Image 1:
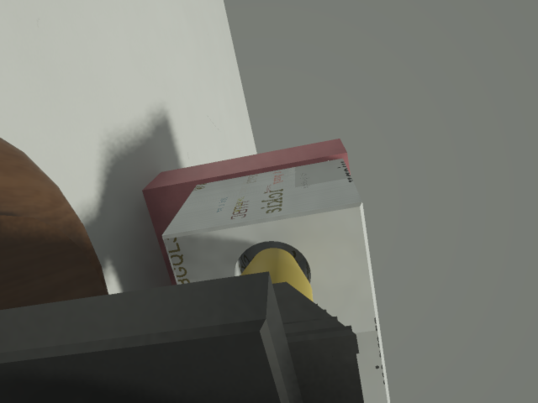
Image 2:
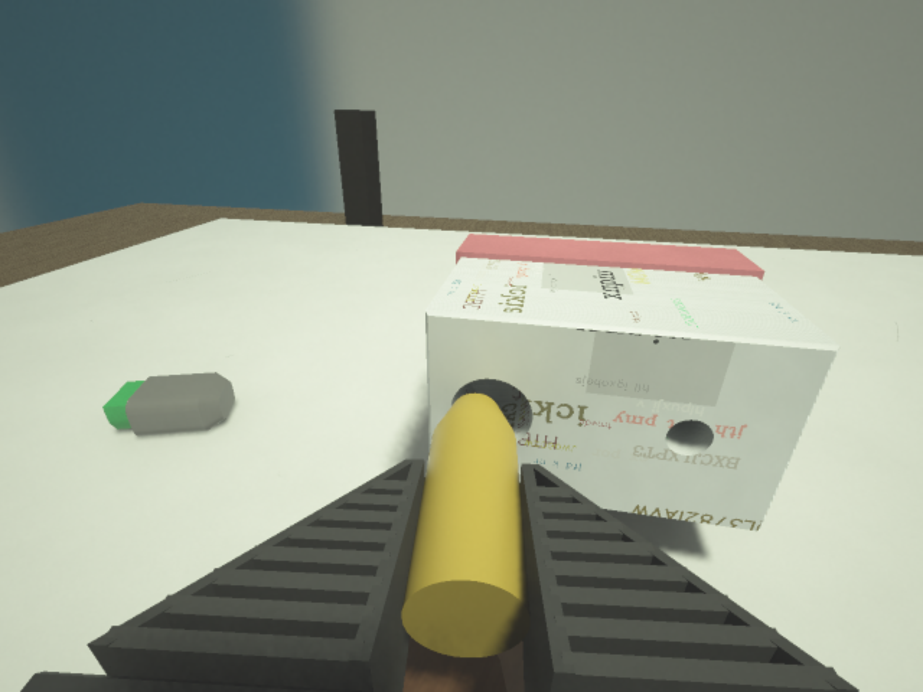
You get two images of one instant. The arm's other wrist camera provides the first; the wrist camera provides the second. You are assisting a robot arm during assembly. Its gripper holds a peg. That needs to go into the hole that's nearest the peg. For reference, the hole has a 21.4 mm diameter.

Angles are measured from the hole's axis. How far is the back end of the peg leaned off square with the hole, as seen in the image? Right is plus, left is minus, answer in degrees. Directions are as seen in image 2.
7.7°

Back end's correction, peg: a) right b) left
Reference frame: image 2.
b

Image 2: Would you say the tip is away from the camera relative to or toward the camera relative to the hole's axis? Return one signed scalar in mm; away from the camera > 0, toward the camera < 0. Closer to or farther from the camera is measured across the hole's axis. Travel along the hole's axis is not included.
-0.6
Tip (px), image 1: [274, 266]
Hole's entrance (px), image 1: [272, 275]
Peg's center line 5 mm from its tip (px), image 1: [273, 278]
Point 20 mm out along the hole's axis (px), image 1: [268, 318]
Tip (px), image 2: [475, 413]
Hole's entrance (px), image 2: [491, 414]
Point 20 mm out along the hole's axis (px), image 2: [479, 467]
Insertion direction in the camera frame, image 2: [0.18, -0.44, 0.88]
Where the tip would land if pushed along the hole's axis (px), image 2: [476, 408]
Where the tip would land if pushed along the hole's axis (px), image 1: [274, 263]
